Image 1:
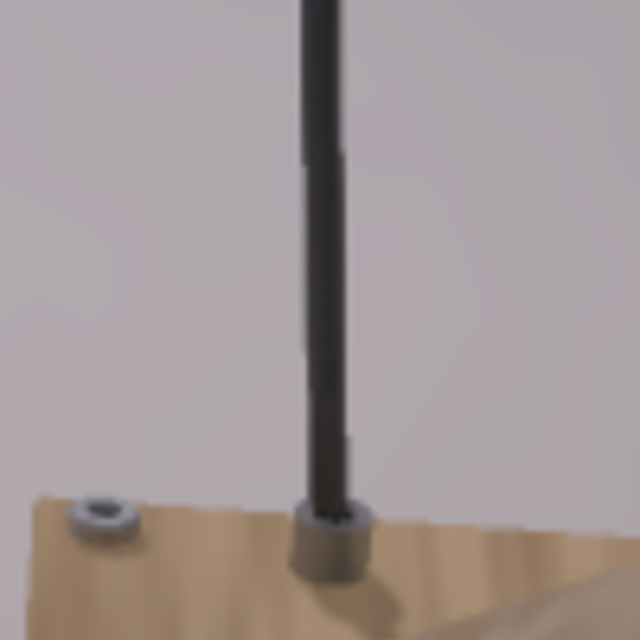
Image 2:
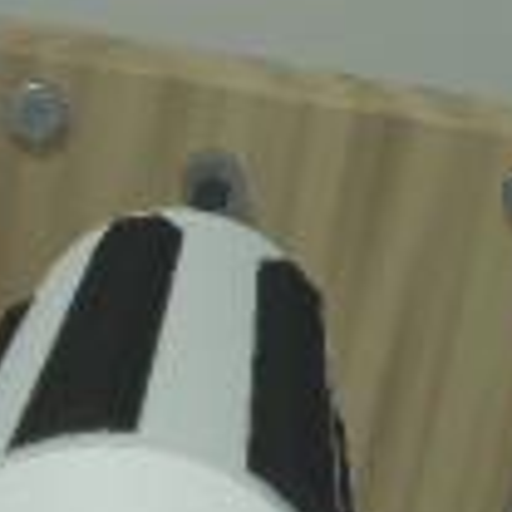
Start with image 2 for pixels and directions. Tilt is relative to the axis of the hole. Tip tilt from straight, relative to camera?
6° away from the camera.
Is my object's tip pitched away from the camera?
Yes.
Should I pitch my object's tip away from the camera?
No.
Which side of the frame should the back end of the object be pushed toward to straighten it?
Right
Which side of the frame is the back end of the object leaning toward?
Left
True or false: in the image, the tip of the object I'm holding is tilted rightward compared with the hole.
True
